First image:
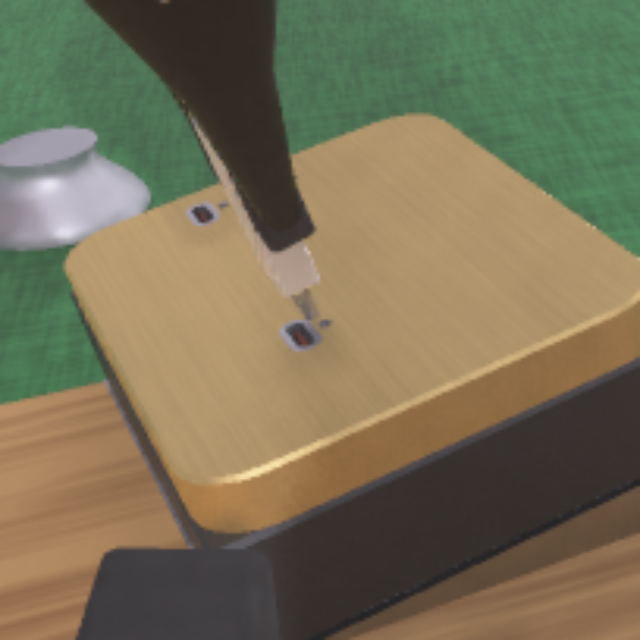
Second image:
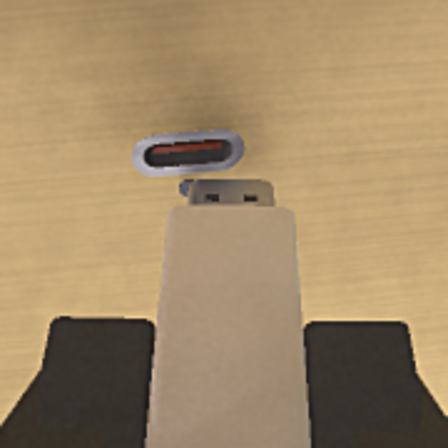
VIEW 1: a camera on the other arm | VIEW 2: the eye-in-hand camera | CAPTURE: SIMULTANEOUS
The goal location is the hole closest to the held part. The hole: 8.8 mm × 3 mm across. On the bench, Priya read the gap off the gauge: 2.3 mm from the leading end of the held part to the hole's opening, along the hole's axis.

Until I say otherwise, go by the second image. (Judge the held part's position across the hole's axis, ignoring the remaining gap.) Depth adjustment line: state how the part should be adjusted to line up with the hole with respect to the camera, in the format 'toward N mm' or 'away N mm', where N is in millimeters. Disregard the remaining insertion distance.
toward 3.7 mm

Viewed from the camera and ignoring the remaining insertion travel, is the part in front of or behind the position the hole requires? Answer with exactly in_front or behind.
behind

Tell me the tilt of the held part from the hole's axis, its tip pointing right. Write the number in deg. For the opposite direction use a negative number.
8

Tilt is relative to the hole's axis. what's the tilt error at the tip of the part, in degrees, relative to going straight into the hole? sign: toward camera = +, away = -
-8°

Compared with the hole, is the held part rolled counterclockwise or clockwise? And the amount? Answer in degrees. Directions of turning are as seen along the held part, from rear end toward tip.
0°

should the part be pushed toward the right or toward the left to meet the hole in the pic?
toward the left

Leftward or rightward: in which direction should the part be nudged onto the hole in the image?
Leftward
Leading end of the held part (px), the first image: (306, 306)
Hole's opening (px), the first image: (300, 335)
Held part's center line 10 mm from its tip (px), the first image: (284, 260)
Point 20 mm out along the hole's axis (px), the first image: (262, 225)
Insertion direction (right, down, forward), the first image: [0.21, 0.83, 0.52]
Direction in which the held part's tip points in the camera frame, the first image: [0.23, 0.70, 0.67]
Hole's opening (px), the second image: (188, 153)
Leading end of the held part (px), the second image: (231, 188)
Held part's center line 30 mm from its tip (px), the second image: (228, 421)
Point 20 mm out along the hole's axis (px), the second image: (217, 306)
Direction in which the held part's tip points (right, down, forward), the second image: [-0.01, -0.58, 0.81]
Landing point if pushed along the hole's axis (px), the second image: (227, 173)
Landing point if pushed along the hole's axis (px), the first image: (310, 318)

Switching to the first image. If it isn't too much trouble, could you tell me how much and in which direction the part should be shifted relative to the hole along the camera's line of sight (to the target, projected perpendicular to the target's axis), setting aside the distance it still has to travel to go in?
4.4 mm toward the camera

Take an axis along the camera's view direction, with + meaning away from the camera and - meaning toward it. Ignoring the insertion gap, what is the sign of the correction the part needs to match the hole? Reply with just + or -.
-
